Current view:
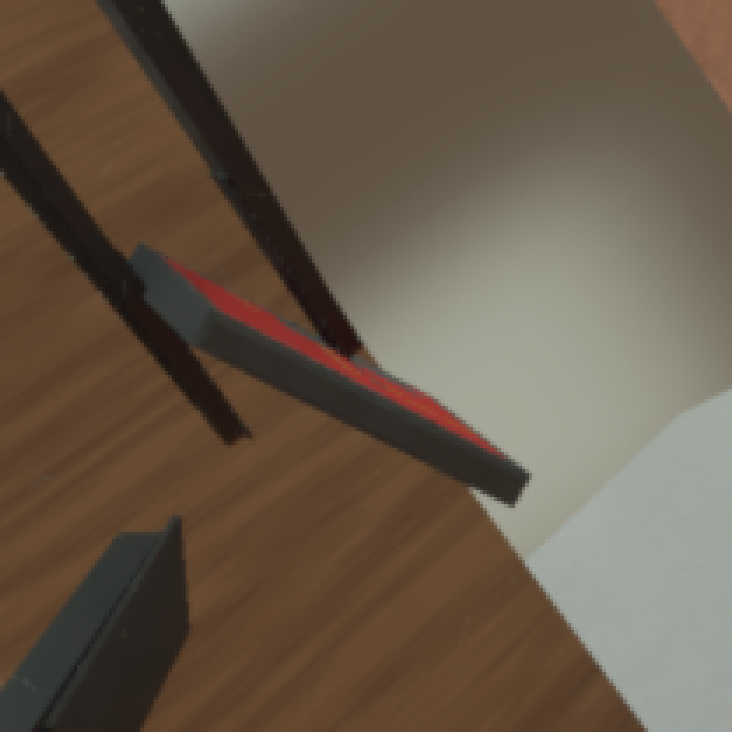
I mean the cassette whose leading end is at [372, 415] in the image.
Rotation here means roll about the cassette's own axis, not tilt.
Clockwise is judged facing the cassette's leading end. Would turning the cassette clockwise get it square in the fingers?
Yes
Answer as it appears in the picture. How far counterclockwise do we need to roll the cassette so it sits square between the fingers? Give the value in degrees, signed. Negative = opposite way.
-27
